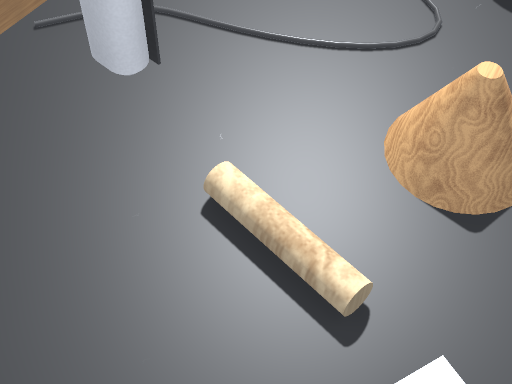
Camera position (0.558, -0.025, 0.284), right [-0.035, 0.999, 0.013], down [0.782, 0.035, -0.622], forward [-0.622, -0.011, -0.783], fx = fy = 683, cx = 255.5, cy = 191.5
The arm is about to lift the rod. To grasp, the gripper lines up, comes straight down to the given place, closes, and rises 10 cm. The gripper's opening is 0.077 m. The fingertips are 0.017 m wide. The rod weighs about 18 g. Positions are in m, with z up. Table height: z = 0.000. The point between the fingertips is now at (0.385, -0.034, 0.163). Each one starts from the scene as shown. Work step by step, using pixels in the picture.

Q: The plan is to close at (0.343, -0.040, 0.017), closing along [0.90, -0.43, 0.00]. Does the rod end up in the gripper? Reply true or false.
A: Open fingertips: (193, 242) and (267, 136)
Their height above the table: 0.017 m
Way in: clear.
The fingers overlap it by 0.003 m from their tips.
They meet a corner or a slope.
That's too steep for friction to hold.
Answer: false

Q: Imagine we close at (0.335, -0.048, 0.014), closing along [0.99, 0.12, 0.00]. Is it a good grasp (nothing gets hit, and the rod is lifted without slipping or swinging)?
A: Open fingertips: (214, 122) and (222, 238)
Their height above the table: 0.014 m
Way in: clear.
The fingers overlap it by 0.006 m from their tips.
They meet a corner or a slope.
That's too steep for friction to hold.
Answer: No.
